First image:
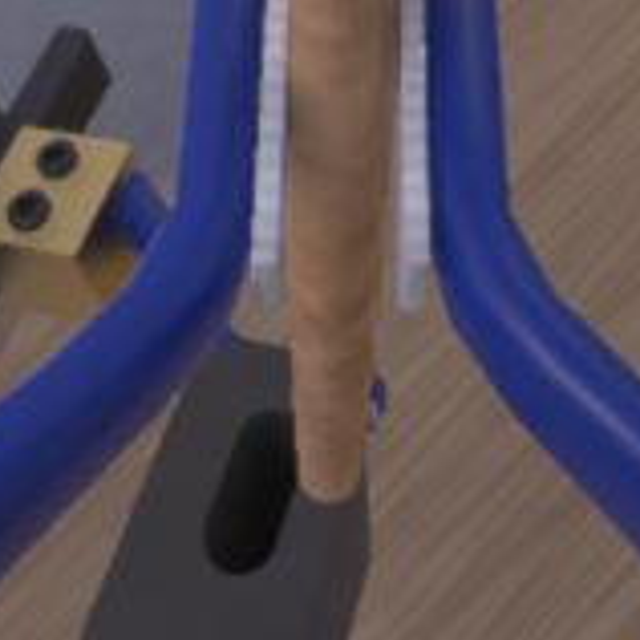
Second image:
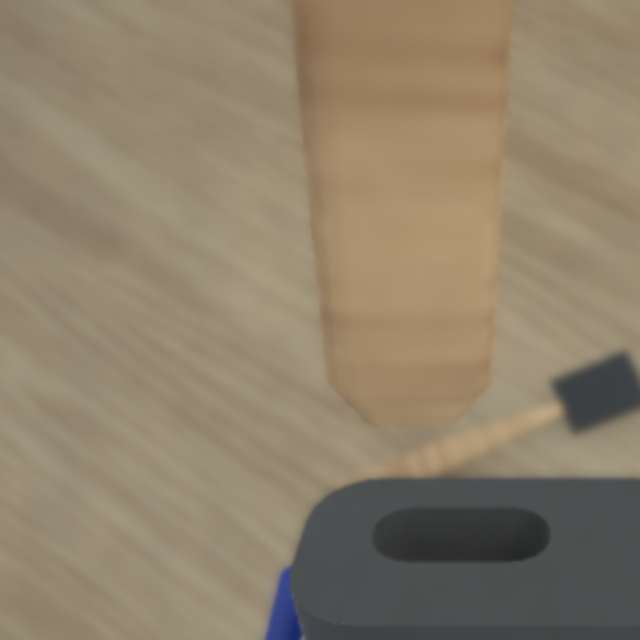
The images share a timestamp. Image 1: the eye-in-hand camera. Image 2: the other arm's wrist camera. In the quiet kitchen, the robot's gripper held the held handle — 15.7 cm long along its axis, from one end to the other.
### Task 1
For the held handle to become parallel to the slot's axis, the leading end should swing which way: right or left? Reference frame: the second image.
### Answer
Right

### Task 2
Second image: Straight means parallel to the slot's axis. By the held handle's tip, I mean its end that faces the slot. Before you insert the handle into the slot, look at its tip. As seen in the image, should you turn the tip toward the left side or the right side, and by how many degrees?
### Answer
The right side, 4 degrees

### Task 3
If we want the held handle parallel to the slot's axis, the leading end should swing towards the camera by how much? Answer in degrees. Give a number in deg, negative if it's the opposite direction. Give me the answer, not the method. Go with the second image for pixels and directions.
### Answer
-3

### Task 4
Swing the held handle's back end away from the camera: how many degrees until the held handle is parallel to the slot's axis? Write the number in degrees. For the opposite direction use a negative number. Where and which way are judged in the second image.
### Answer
-3

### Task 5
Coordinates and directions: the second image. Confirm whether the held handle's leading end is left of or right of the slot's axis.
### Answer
Left

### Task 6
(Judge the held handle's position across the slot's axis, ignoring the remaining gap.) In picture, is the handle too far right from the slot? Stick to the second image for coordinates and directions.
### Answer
No

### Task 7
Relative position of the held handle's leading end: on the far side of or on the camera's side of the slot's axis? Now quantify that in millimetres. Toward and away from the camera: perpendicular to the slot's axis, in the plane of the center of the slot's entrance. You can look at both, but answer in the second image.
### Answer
8 mm to the far side

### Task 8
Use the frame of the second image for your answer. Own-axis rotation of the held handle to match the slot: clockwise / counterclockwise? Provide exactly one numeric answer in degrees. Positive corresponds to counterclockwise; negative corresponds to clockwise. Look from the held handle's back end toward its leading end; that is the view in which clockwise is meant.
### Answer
-10

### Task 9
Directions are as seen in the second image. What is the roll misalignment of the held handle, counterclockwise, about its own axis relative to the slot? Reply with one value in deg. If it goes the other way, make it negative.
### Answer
10

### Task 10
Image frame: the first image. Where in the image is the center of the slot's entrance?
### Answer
x=256, y=489

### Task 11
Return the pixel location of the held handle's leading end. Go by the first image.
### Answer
x=336, y=433

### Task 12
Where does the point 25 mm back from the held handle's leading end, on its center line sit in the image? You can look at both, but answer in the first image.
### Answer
x=338, y=335

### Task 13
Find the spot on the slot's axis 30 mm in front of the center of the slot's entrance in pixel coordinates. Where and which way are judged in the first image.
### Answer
x=230, y=355

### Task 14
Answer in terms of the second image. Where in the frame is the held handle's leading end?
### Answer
x=411, y=417

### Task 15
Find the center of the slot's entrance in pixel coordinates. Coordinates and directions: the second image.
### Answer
x=461, y=533

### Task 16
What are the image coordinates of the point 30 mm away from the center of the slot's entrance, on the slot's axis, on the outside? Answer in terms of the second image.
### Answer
x=442, y=189

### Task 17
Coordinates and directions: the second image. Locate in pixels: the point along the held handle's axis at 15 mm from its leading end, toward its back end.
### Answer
x=408, y=252

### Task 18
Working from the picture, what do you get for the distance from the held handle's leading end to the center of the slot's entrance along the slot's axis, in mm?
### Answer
8

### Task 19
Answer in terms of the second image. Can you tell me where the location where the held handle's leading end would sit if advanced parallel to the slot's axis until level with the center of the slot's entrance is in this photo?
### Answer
x=418, y=485

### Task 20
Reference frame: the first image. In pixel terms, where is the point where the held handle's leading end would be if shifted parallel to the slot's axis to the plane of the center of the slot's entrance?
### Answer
x=338, y=465

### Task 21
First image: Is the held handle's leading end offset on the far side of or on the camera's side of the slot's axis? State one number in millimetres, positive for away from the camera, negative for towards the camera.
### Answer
1

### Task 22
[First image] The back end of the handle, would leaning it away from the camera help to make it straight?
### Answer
Yes
